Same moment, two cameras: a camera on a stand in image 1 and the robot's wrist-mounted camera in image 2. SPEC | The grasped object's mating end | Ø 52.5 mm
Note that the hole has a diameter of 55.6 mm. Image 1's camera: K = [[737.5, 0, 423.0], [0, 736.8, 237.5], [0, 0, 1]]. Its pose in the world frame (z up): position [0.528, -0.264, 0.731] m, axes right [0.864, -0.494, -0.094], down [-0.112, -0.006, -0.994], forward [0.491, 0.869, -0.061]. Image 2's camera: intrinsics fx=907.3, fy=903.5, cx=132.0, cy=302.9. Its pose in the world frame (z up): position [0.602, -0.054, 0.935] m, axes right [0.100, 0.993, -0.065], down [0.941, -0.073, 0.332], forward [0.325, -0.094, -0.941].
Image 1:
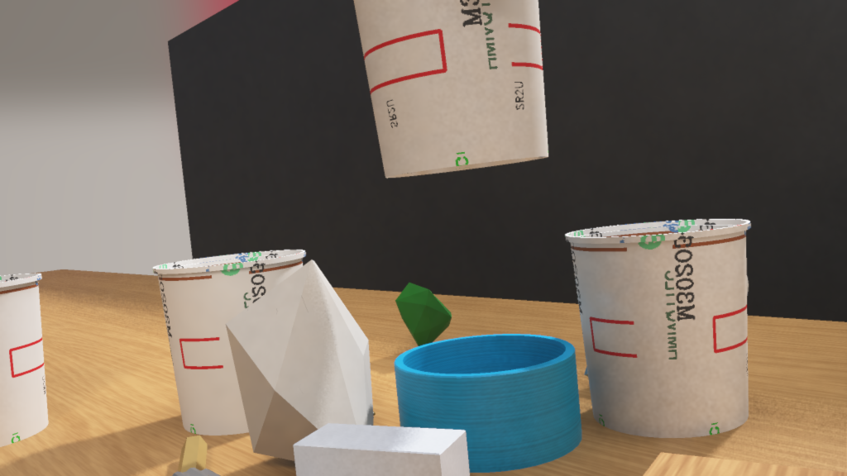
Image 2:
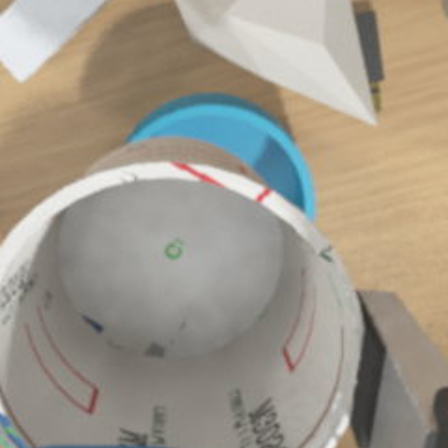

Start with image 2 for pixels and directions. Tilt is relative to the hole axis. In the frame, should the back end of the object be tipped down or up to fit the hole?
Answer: down
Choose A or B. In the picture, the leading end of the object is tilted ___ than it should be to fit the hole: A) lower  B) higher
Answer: A
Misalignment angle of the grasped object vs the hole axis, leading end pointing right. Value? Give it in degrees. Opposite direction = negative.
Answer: -0.8
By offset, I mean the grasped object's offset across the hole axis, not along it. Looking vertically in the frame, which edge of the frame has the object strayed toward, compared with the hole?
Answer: The top edge
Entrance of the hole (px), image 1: [483, 352]
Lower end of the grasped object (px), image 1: [466, 167]
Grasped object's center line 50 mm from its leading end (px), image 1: [447, 10]
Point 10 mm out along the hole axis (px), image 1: [480, 323]
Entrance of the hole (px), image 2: [209, 210]
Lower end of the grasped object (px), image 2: [169, 252]
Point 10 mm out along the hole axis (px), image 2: [209, 218]
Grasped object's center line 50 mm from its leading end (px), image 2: [166, 324]
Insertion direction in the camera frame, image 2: [0.06, -0.33, 0.94]
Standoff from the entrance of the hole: 63.1 mm
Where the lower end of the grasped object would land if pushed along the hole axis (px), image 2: [175, 192]
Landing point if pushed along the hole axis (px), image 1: [483, 360]
